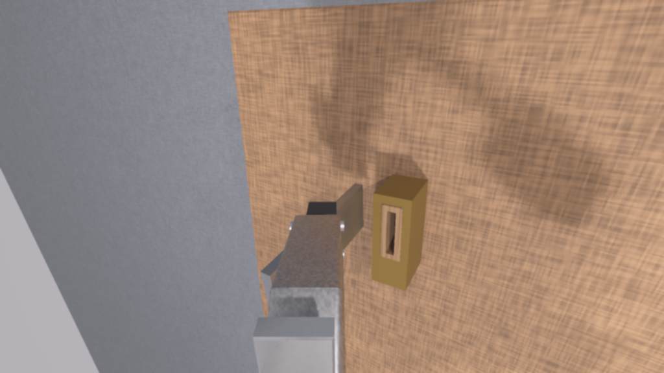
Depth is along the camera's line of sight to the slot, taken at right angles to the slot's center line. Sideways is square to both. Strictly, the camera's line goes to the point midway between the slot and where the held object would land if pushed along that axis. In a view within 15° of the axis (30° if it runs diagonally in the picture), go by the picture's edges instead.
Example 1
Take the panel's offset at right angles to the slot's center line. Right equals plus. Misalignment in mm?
-31 mm
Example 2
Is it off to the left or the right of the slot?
left
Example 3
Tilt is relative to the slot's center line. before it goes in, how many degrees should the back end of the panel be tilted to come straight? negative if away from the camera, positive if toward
+5.3°
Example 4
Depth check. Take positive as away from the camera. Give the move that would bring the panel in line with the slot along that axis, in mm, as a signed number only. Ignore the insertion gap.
+5
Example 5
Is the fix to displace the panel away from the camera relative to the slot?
Yes
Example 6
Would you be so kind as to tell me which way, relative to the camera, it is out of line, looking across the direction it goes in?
Toward the camera
